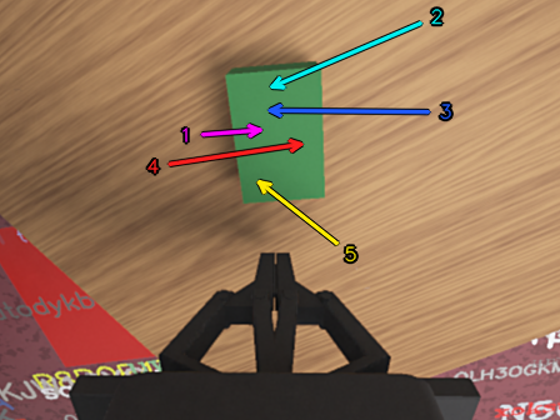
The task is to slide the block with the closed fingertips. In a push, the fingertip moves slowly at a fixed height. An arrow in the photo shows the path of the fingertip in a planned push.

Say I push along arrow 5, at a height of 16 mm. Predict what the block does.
It slides, and turns clockwise by about 15° (seen from above).
